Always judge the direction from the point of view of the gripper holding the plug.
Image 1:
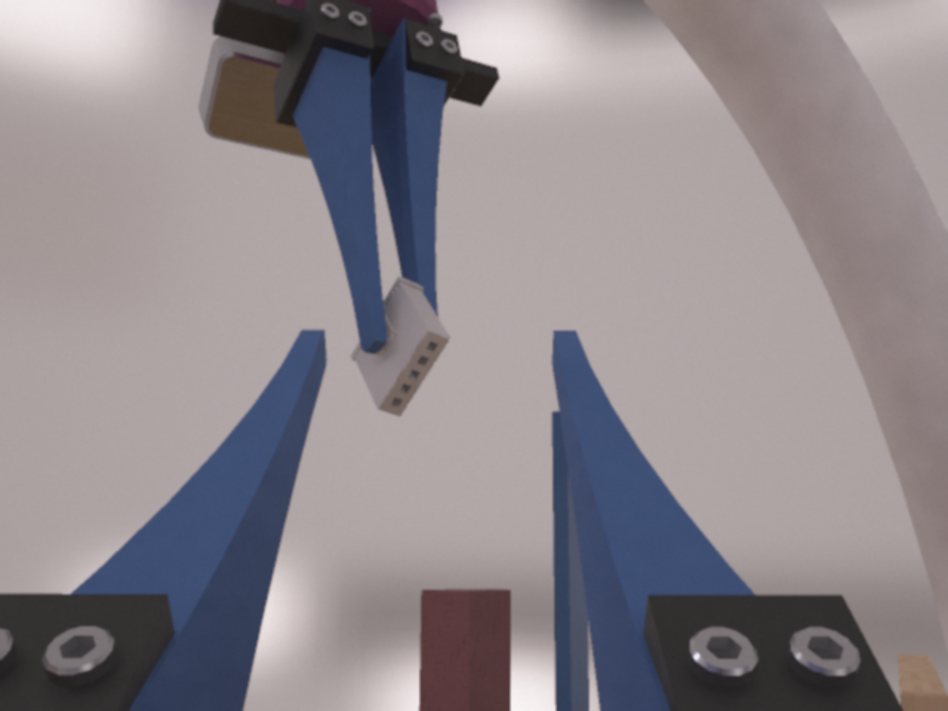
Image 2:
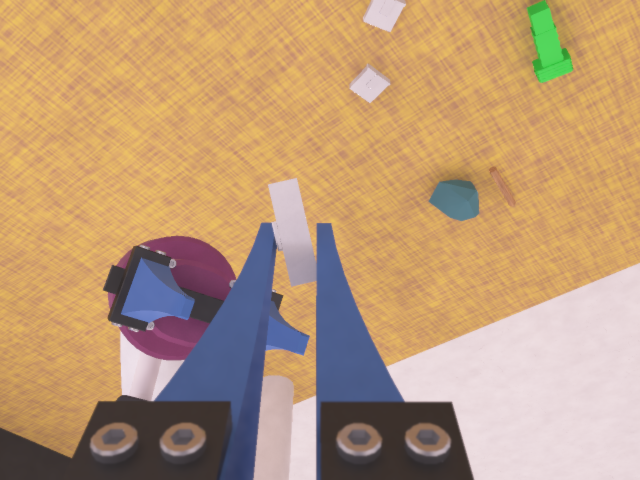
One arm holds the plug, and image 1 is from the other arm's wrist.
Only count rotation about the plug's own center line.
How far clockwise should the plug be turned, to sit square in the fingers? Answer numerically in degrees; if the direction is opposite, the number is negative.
13

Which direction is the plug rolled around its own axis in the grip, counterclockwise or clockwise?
counterclockwise

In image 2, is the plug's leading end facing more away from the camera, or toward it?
away
